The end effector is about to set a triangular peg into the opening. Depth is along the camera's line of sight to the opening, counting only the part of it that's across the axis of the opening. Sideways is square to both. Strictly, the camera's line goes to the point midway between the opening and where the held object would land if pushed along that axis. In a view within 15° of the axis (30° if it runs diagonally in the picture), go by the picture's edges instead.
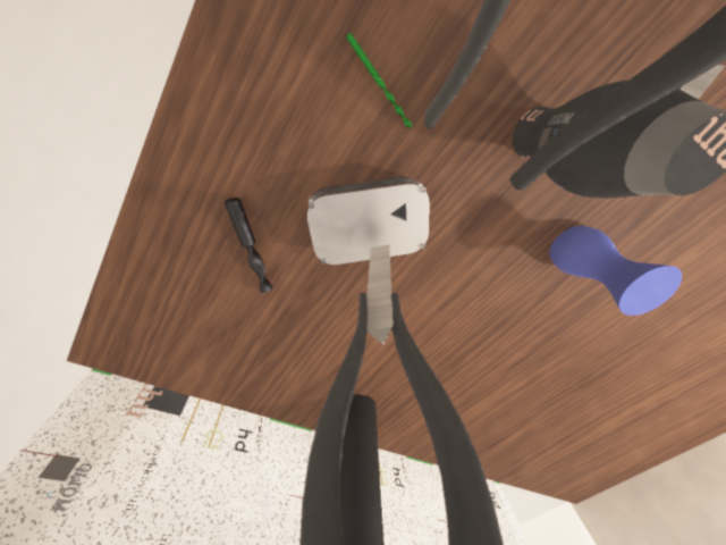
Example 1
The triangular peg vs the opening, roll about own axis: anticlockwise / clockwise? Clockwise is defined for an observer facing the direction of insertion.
clockwise
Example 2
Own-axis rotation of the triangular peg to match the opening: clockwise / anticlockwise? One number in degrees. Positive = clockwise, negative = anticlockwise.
-22
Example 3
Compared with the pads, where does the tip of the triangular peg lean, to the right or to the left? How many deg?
4° right
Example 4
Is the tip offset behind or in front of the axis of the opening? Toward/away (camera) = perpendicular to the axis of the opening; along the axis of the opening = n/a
behind
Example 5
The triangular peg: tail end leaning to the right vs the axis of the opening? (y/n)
no
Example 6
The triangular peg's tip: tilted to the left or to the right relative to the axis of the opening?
right
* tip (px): (381, 250)
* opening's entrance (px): (400, 212)
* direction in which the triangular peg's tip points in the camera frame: [0.06, -0.54, 0.84]
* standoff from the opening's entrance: 15.9 mm
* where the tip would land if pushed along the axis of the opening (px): (377, 242)
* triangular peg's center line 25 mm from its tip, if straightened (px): (387, 267)
